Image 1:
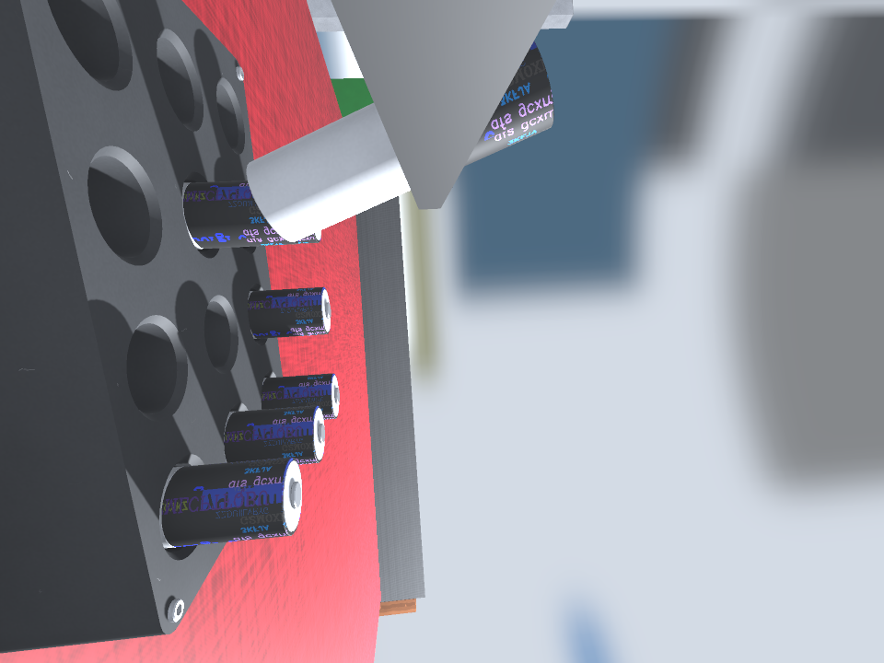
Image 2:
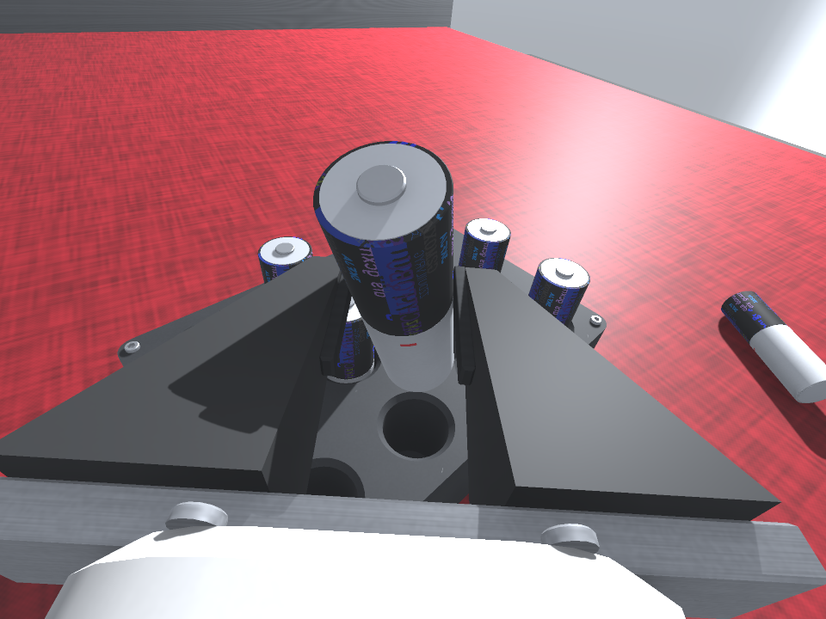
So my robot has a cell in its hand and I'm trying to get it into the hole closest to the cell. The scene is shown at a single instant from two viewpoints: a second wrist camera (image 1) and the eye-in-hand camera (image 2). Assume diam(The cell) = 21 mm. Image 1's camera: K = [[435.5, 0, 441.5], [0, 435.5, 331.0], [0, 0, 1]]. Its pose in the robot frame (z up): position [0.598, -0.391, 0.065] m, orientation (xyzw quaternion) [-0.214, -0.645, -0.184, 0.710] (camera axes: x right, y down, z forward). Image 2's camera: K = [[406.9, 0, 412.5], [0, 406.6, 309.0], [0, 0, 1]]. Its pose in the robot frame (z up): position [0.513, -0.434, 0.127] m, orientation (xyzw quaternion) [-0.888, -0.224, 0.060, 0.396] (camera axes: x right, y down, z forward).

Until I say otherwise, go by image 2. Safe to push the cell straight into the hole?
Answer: Not yet. Tilt the cell's tail end 7 degrees right and 20 degrees to the far side, pivoting on its tip. Move the cell 2.1 mm right and 1.9 mm to the near side. Then guide it straight in.
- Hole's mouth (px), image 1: [129, 208]
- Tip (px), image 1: [273, 203]
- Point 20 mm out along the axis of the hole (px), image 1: [216, 204]
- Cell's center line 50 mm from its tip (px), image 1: [457, 118]
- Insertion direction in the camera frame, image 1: [-0.99, 0.07, -0.08]
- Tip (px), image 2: [418, 358]
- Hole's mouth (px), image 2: [416, 423]
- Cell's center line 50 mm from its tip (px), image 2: [398, 264]
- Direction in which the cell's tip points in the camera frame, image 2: [0.09, 0.46, 0.88]
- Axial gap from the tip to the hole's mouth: 32.8 mm
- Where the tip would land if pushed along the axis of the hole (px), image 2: [411, 418]
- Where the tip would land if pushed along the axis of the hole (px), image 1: [136, 209]
